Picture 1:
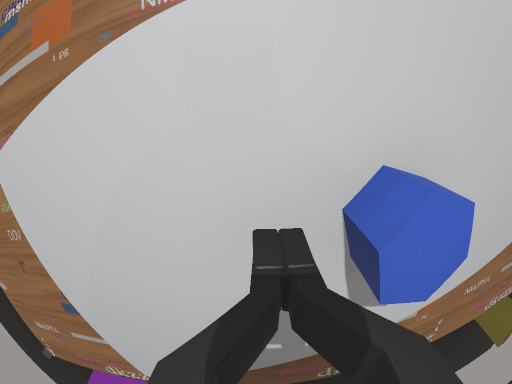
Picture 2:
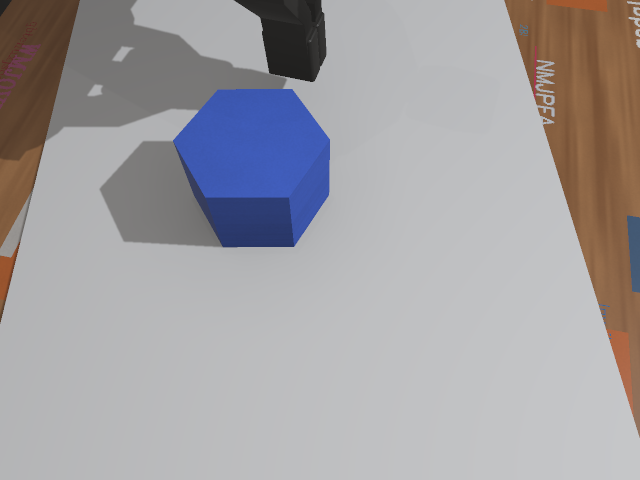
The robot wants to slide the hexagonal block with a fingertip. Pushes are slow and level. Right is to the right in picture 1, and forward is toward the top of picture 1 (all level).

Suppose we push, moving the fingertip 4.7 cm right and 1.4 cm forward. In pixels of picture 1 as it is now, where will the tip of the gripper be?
(393, 213)

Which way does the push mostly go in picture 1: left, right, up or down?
right

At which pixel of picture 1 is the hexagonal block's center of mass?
(408, 234)

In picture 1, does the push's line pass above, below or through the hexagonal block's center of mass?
Above it

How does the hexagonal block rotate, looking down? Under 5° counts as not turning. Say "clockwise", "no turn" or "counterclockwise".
clockwise

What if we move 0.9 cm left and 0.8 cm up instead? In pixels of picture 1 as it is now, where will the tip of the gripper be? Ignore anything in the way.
(252, 264)

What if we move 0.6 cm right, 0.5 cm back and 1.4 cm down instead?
(287, 242)

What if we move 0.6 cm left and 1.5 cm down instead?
(258, 233)
